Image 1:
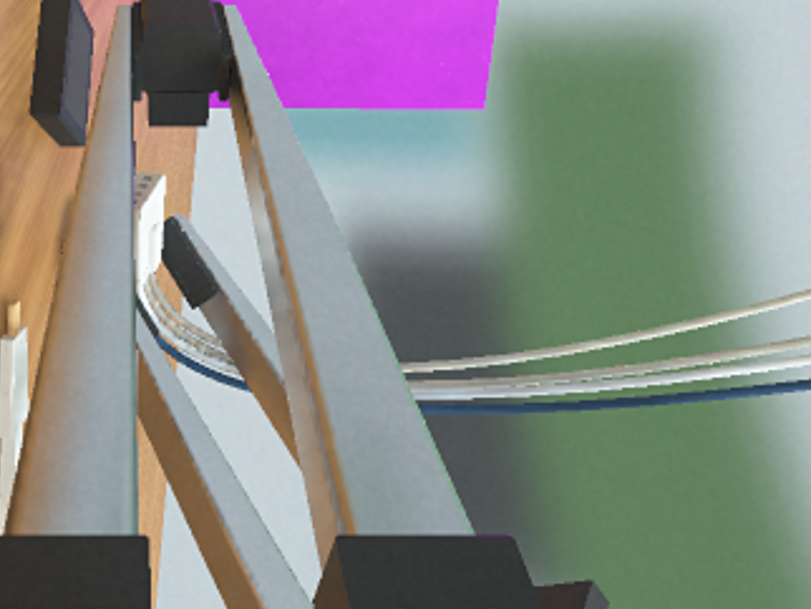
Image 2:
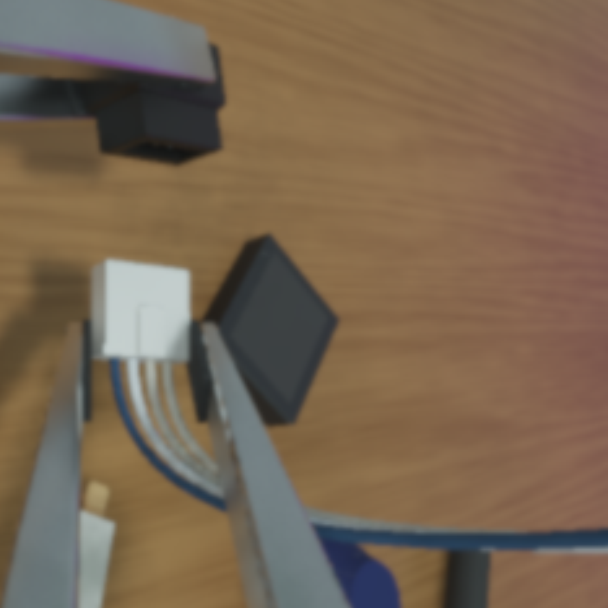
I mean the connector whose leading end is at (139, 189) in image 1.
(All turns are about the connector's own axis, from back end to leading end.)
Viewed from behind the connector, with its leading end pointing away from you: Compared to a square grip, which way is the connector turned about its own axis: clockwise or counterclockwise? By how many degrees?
25° clockwise
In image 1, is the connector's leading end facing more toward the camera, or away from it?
toward
